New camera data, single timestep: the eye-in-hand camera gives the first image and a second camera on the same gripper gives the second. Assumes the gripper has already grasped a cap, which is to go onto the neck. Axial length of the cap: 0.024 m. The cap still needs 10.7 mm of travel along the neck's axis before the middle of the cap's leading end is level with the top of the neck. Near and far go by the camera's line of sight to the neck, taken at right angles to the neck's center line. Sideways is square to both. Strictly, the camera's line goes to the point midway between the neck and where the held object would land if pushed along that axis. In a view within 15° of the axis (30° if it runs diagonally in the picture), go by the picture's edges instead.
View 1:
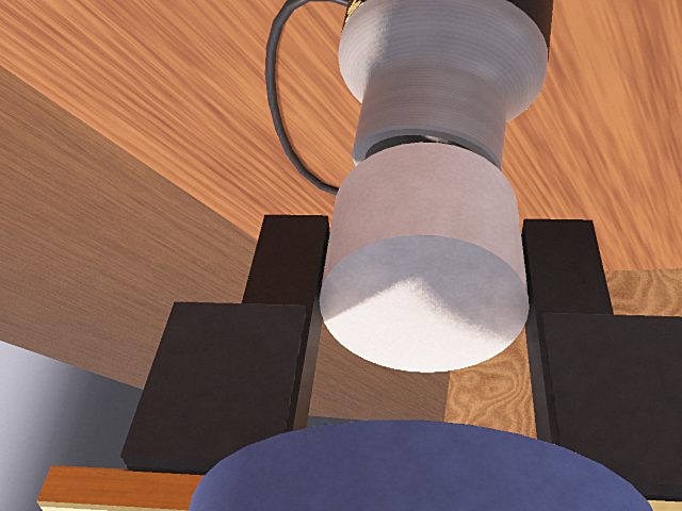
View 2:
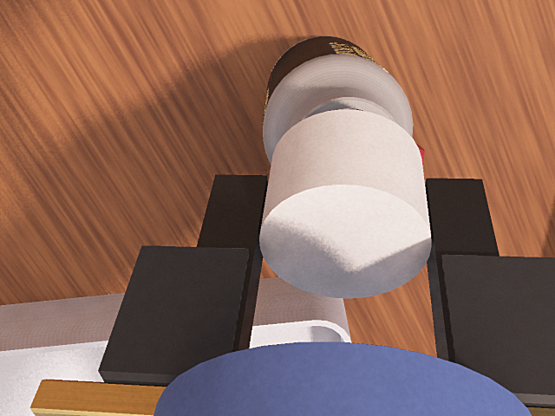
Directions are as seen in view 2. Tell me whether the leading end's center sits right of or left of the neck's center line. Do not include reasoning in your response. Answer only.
Left

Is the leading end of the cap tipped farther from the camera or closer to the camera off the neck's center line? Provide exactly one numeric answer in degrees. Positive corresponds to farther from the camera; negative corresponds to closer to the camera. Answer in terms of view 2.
-20

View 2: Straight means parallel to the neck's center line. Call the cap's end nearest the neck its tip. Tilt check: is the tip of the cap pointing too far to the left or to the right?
right

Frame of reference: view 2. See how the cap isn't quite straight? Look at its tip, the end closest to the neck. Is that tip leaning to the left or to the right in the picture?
Right
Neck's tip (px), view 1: (424, 168)
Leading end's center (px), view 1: (424, 215)
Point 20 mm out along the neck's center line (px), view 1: (411, 259)
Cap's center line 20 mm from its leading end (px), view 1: (422, 291)
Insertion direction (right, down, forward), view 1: [0.17, -0.92, 0.36]
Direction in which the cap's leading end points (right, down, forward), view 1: [0.09, -0.71, 0.70]
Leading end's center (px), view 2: (345, 170)
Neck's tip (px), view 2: (346, 156)
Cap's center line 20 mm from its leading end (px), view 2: (344, 232)
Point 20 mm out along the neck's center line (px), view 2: (356, 182)
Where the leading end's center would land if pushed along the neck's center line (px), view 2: (341, 157)
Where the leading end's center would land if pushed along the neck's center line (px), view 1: (431, 168)
